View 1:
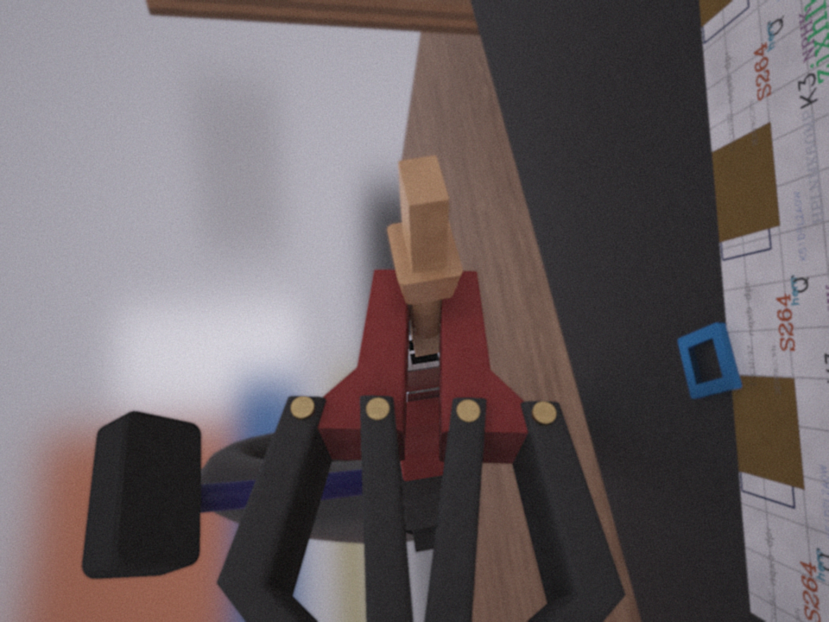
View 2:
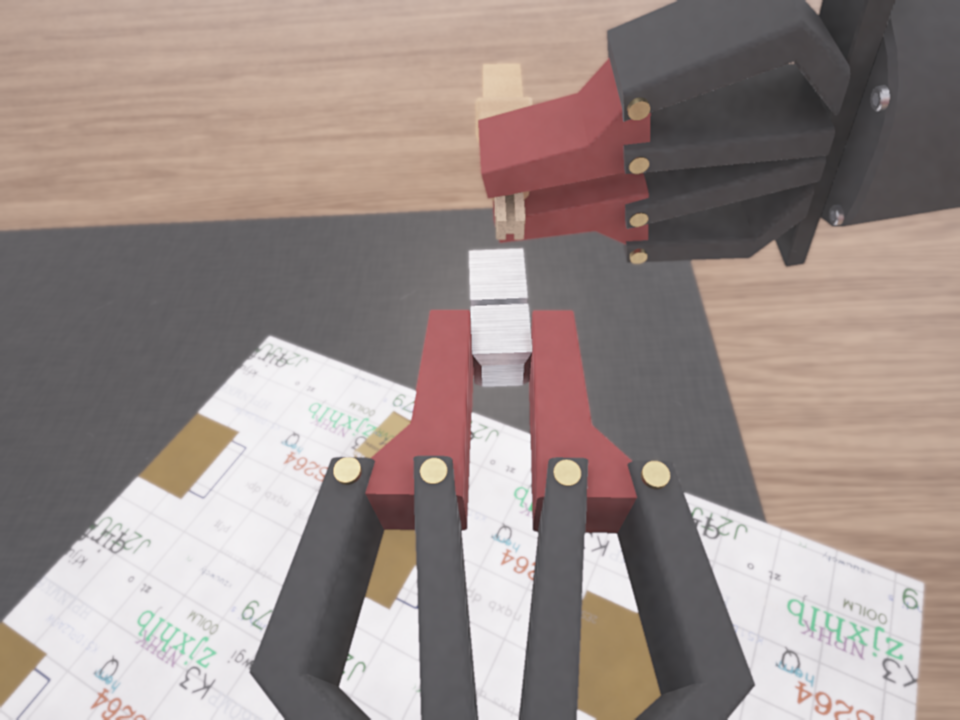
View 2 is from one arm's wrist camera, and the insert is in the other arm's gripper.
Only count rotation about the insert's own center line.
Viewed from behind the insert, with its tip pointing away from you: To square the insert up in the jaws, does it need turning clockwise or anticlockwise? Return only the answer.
Clockwise
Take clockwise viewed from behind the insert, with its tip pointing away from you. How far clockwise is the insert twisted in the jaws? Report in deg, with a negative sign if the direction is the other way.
-12
